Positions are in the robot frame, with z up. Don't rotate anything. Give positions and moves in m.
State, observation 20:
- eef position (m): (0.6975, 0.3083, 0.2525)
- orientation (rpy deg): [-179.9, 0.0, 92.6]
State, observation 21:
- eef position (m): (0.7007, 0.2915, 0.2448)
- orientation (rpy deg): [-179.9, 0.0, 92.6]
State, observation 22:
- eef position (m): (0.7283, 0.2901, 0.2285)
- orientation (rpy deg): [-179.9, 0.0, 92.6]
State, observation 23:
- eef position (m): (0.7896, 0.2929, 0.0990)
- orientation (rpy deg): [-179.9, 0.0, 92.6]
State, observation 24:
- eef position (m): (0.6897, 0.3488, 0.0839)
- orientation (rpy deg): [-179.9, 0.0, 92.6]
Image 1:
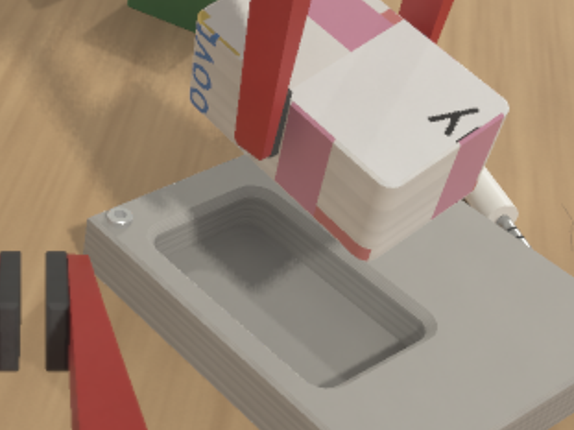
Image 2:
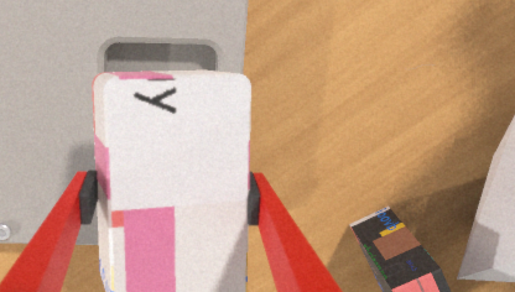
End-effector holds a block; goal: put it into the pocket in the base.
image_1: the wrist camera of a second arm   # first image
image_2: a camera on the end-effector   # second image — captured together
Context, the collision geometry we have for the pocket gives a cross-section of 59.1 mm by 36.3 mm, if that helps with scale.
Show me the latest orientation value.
[-179.9, 0.0, 92.6]
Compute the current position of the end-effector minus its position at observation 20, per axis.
(-0.0078, 0.0405, -0.1686)
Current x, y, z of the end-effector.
(0.6897, 0.3488, 0.0839)
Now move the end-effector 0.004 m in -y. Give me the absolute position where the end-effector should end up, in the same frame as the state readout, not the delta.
(0.6897, 0.3448, 0.0839)
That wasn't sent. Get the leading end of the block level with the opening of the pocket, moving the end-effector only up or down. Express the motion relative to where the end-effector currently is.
(0.0000, 0.0000, -0.0395)
